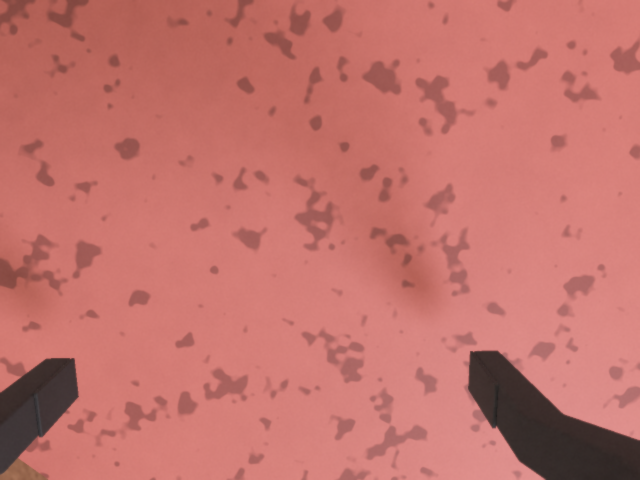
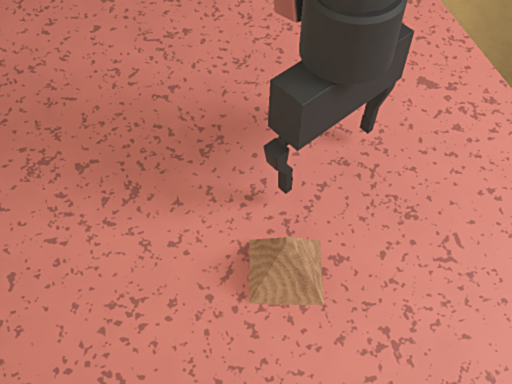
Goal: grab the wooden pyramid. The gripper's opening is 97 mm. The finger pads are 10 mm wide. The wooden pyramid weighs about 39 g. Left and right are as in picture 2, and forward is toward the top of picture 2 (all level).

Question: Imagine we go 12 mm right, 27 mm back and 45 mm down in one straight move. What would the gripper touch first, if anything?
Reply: The table
